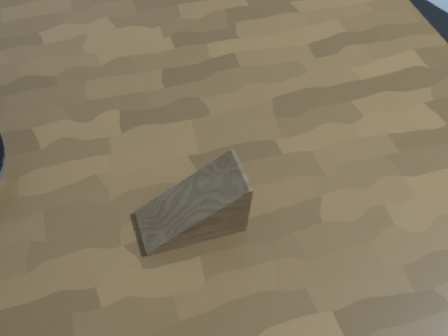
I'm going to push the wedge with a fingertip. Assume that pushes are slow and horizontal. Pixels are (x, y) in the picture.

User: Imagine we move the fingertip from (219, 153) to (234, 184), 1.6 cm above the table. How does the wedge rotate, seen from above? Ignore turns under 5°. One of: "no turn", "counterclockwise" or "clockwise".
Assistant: clockwise
